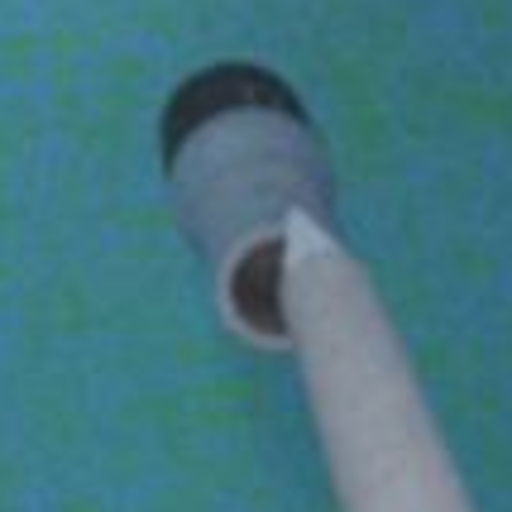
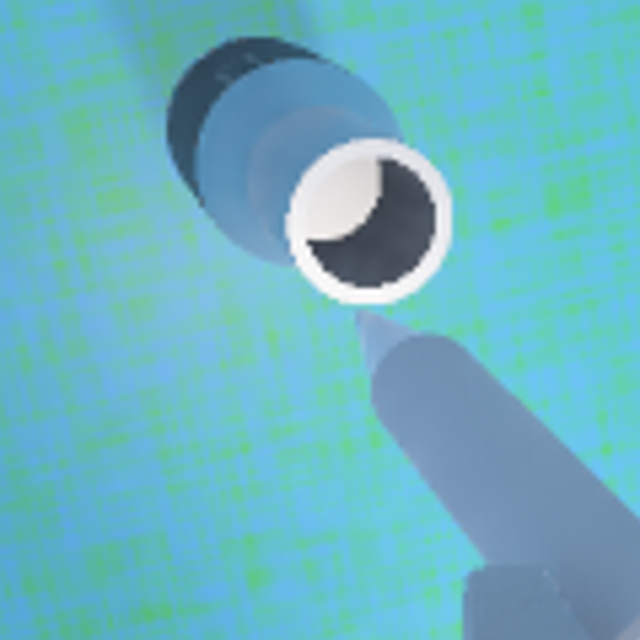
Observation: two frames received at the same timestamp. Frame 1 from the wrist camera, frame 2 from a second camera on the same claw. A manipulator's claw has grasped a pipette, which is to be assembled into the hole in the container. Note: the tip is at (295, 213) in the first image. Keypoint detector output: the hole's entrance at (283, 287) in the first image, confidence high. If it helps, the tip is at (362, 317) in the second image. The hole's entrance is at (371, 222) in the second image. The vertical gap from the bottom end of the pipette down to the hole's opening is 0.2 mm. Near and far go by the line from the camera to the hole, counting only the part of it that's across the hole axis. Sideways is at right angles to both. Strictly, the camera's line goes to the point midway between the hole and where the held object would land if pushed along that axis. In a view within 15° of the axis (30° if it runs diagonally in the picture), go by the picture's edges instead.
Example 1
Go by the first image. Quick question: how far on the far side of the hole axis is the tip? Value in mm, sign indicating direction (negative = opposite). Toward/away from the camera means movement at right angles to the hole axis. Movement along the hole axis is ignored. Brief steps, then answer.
The first image: tip at (295, 213), hole at (283, 287)
The second image: tip at (362, 317), hole at (371, 222)
Let g be the gap along the axis, d the offset away from the first image's camera, and s the offset to the right in the first image
s ≈ 5.5 mm
In the first image it looks -10.2 mm out along the axis: 0.4 g + 0.92 d - 0.03 s = -10.2
In the second image it looks 7.0 mm out along the axis: 0.3 g - 0.85 d - 0.44 s = 7.0
Solving: g = 0.2 mm, d = -11.0 mm
=> -11.0

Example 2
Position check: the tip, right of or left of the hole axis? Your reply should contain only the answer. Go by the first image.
right

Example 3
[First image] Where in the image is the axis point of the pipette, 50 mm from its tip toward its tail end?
(347, 350)

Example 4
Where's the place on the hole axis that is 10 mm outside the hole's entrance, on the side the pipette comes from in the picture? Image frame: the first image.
(291, 312)

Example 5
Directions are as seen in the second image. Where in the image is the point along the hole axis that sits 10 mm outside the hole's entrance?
(390, 238)

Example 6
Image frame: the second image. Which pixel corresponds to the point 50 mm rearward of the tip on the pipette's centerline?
(470, 439)

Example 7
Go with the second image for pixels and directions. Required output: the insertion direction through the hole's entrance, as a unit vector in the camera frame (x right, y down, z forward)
[-0.05, -0.25, 0.97]

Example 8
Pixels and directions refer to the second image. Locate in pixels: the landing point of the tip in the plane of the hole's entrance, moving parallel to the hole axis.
(361, 317)

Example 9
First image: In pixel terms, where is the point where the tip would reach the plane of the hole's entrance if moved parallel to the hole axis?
(294, 213)
